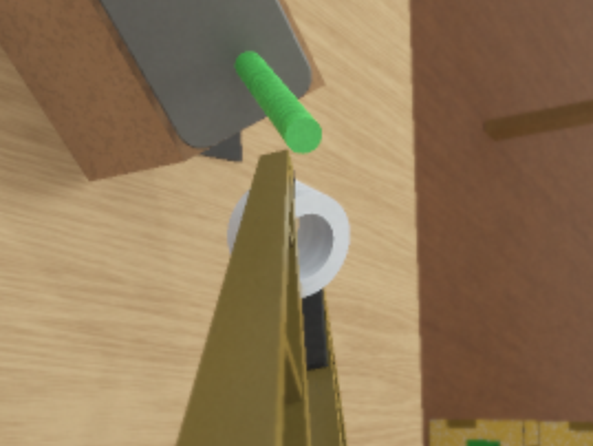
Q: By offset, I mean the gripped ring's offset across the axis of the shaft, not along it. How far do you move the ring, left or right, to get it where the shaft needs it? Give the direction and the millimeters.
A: 9 mm right
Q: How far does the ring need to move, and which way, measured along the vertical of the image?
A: 11 mm toward the top
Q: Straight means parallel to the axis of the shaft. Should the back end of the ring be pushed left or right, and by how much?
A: Left, 19°
